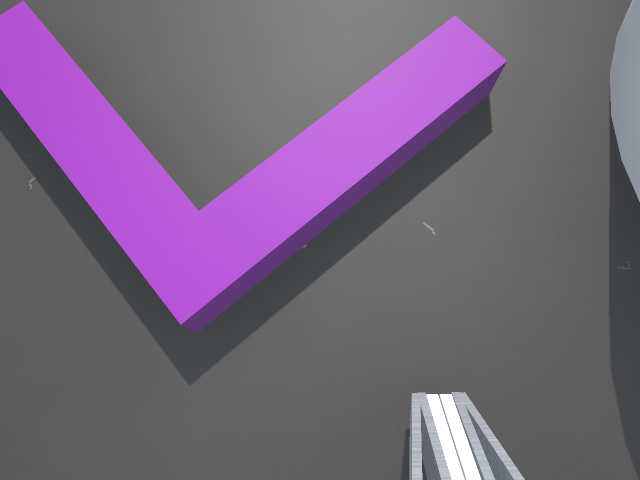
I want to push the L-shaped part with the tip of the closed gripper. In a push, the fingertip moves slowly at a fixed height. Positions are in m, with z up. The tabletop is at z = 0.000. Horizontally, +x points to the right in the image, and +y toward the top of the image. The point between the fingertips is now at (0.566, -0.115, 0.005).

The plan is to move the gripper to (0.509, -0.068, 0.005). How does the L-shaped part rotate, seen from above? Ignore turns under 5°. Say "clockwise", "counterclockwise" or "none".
clockwise

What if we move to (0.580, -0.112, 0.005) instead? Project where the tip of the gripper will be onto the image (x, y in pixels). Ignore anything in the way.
(512, 388)
